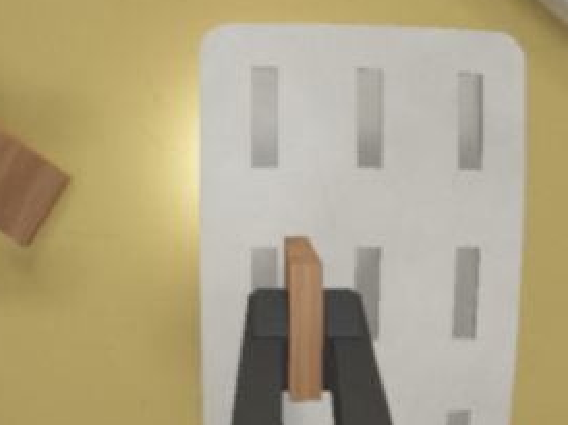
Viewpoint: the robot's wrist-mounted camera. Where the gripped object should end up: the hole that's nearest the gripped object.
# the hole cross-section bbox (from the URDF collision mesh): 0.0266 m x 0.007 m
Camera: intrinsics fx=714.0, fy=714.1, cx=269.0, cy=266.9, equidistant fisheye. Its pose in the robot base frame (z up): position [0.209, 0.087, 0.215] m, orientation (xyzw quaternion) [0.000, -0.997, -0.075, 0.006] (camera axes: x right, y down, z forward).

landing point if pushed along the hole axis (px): (294, 282)
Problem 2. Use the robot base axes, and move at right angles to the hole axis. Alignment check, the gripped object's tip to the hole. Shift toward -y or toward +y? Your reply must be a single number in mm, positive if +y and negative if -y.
3.7
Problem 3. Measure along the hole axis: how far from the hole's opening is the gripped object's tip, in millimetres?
Unclear when looking along the axis: roughly 0 to 18 mm. A look from the side would help.
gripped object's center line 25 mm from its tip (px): (299, 302)
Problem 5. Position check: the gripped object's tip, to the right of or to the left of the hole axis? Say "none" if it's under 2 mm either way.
right
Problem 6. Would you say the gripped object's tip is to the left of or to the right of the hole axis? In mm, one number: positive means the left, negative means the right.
-8.1
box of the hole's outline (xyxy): [250, 246, 277, 343]
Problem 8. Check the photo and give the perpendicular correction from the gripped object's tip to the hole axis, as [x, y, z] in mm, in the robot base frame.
[8.1, 3.7, 0.0]
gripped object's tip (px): (295, 285)
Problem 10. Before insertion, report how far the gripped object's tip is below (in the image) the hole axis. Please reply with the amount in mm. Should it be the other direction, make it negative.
-3.7
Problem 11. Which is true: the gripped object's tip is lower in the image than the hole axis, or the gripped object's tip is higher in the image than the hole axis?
higher
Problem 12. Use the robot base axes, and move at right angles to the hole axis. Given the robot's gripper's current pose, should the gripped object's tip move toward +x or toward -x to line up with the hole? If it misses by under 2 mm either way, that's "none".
+x
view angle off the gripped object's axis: 9 degrees
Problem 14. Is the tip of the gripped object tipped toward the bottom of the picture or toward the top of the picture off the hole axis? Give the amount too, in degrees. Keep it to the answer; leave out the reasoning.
1 degree down
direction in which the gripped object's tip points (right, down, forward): [0.00, -0.13, 0.99]
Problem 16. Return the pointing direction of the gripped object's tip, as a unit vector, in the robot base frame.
[-0.01, 0.02, -1.00]
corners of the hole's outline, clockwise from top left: (250, 246), (277, 246), (277, 343), (251, 343)
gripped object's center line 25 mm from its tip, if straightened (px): (300, 304)
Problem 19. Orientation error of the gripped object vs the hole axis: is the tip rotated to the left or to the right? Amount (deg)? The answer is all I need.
1 degree right
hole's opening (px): (264, 295)
